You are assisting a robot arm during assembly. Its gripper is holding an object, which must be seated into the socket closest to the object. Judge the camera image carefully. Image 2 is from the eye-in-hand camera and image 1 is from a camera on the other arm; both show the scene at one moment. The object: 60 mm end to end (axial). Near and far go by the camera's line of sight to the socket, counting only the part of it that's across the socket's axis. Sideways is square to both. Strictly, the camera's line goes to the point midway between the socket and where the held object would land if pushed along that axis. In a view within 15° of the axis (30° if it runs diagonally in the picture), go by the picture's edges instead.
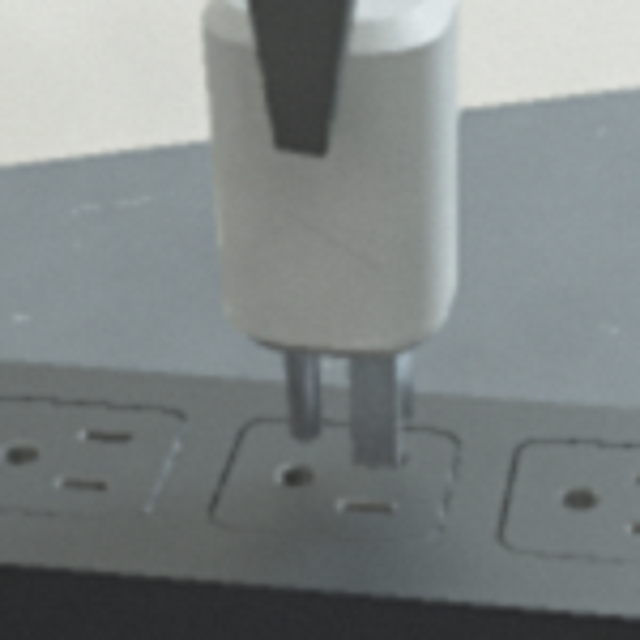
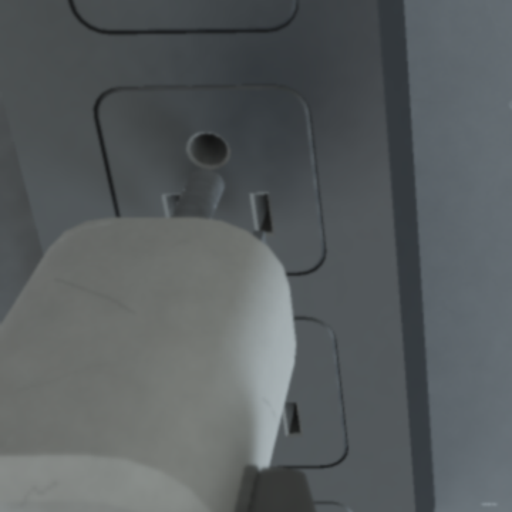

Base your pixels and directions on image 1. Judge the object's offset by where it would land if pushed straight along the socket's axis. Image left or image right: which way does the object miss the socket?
Image right
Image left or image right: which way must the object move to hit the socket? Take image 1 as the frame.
Image left
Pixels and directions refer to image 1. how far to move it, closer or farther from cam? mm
closer, 0.7 mm
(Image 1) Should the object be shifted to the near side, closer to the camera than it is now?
Yes
